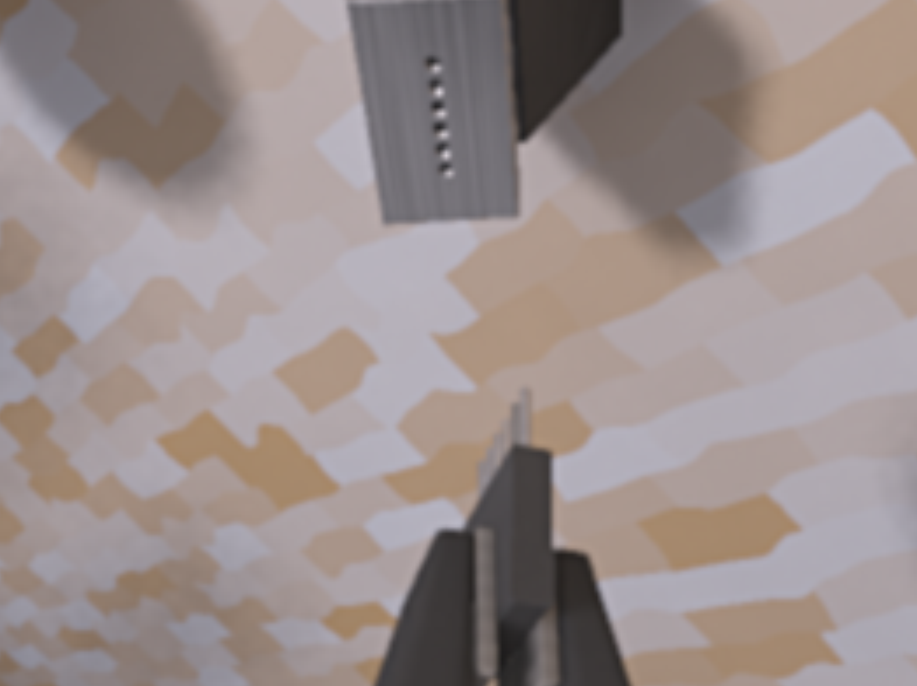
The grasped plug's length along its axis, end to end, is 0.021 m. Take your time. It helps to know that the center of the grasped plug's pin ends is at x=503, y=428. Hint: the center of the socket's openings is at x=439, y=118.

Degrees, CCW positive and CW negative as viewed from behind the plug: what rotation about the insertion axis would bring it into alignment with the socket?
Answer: 21.0°
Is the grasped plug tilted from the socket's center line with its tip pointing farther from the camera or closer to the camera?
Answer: closer
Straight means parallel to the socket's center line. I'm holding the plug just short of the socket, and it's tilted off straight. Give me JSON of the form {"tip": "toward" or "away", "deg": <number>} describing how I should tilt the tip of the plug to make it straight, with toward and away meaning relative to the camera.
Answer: {"tip": "away", "deg": 8.1}
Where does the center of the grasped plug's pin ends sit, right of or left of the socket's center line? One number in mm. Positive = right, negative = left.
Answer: 6.2
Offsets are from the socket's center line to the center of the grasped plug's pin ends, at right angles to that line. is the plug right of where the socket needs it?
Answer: yes
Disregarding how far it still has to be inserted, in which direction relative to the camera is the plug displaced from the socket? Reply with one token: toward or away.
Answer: away
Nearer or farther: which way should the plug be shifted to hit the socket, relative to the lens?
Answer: Nearer
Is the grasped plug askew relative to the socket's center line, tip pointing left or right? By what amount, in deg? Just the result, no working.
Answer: right, 0.9°
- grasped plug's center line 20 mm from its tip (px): x=502, y=630
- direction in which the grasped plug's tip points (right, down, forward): [0.01, -0.84, 0.54]
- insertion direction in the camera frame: [-0.01, -0.76, 0.65]
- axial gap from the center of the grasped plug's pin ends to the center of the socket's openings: 30.6 mm
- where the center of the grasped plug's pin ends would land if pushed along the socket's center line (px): x=499, y=208
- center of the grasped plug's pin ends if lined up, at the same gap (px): x=432, y=339
